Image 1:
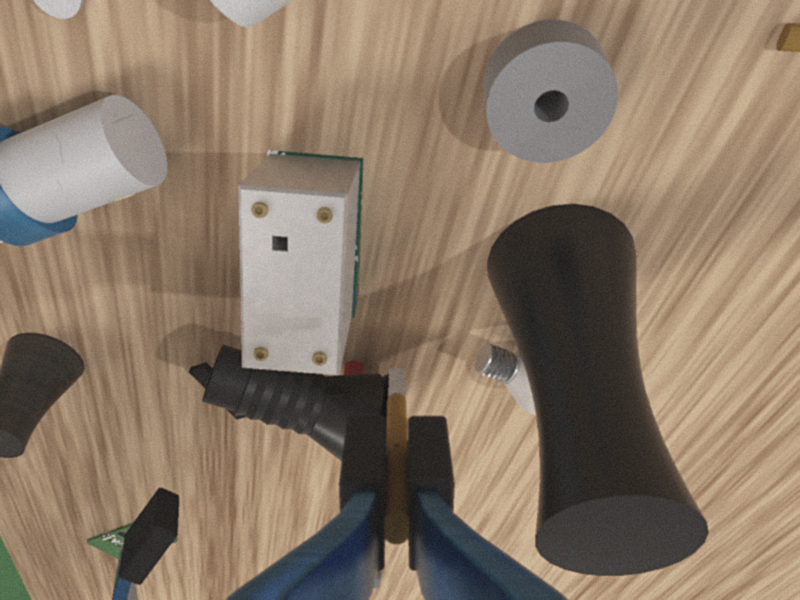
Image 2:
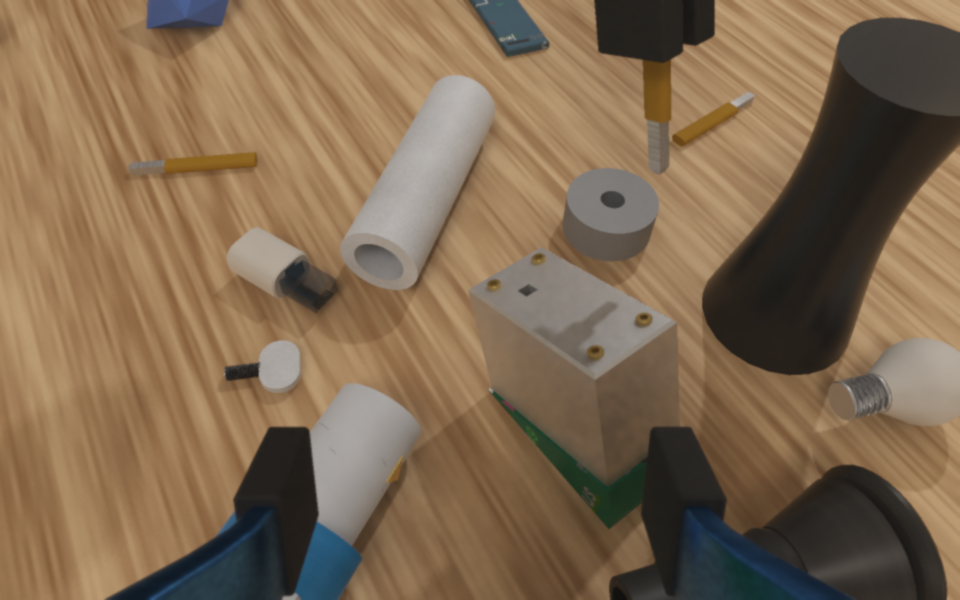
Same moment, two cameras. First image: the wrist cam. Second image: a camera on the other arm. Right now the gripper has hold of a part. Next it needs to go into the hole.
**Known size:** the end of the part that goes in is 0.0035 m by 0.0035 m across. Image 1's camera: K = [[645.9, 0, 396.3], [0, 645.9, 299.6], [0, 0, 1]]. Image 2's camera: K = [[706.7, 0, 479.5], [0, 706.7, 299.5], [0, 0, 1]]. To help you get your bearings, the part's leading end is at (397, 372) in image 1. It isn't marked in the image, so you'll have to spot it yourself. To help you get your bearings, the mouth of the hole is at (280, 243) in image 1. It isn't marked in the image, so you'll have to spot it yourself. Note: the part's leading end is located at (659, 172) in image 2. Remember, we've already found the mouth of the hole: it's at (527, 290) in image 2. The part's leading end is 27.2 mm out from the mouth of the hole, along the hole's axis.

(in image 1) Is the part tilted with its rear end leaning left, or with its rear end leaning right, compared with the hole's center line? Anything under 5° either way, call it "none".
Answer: none

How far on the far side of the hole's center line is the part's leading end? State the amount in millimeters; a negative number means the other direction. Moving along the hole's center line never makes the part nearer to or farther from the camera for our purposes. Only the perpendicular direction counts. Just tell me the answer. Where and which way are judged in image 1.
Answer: 12.4

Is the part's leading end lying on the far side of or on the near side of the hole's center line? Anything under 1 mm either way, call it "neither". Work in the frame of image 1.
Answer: far side

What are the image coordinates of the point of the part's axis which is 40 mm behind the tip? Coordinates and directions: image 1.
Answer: (396, 491)

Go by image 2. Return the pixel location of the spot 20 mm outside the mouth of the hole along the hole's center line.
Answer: (516, 227)

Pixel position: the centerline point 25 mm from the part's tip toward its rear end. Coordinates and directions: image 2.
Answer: (656, 72)

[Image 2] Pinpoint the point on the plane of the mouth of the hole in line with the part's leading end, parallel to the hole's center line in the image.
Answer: (662, 262)

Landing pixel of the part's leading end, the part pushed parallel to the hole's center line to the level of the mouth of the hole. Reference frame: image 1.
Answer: (399, 320)
